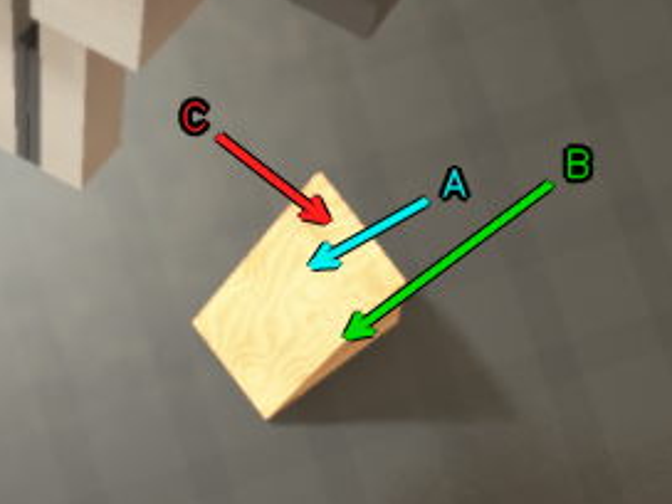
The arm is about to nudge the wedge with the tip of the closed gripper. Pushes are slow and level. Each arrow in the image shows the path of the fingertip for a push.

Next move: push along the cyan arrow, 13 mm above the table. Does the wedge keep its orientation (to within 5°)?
No
